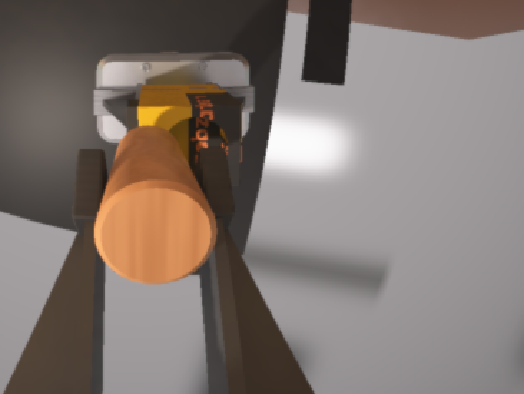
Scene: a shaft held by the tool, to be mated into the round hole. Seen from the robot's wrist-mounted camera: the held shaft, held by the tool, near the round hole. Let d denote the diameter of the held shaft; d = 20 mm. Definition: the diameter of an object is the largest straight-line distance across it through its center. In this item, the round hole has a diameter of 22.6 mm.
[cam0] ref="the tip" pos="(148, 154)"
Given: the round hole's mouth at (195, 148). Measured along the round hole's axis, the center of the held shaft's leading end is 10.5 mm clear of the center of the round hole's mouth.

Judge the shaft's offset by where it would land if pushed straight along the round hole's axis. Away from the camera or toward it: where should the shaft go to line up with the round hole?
Away from it

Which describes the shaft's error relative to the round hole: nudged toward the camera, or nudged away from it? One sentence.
It's nudged toward the camera.
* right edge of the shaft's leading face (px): (175, 150)
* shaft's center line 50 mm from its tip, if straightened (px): (146, 227)
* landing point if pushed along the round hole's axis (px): (148, 145)

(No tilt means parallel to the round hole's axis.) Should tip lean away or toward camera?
toward
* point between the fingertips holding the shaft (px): (150, 174)

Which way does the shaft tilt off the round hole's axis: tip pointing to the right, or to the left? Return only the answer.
left

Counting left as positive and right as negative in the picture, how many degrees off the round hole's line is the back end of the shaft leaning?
-2°
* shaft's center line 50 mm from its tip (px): (153, 206)
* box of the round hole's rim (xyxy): [162, 117, 227, 178]
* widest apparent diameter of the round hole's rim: 66 px
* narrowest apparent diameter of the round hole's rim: 60 px

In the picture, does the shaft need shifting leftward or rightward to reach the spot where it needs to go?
It needs shifting rightward.
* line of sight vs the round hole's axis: 18 deg
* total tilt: 6 deg
